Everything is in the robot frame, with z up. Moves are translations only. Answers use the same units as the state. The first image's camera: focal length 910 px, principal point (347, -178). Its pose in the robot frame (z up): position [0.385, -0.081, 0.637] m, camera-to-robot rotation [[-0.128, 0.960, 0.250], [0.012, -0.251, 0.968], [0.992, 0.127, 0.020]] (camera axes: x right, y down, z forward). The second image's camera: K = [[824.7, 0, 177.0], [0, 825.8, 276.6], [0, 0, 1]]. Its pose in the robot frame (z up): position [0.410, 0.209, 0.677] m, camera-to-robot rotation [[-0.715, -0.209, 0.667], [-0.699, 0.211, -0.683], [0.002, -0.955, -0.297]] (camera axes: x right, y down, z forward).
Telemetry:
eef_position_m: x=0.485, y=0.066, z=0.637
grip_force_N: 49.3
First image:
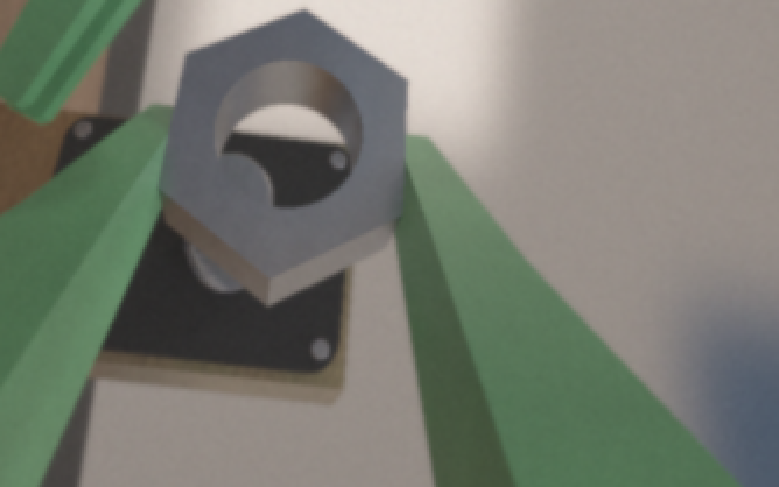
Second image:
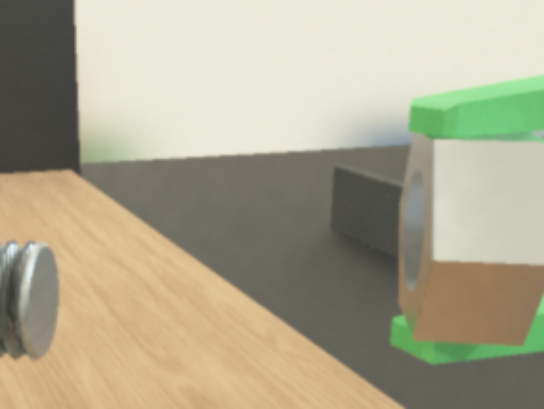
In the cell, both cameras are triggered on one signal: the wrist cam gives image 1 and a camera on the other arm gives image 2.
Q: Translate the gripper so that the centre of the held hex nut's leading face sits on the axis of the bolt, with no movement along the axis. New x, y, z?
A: x=0.477, y=0.077, z=0.623
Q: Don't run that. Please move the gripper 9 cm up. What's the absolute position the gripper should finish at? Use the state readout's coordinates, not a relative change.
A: x=0.485, y=0.066, z=0.727
